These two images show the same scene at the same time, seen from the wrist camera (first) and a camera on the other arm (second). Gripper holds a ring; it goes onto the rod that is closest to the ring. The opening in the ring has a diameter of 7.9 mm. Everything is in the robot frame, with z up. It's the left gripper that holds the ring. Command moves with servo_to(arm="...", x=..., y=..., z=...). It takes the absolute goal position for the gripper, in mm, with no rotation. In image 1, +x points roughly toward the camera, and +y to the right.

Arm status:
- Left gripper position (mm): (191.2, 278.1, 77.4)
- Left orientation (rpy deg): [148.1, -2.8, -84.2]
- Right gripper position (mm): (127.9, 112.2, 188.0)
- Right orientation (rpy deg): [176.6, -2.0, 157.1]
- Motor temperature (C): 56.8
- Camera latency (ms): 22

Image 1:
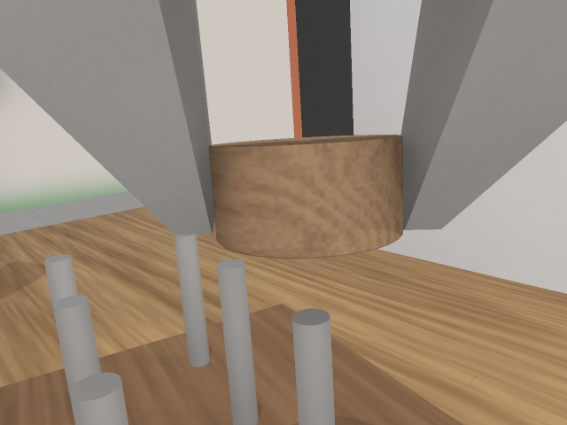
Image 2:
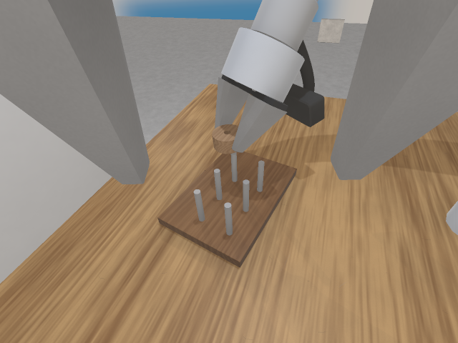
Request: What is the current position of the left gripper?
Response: (191.2, 278.1, 77.4)

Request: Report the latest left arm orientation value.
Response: [148.1, -2.8, -84.2]
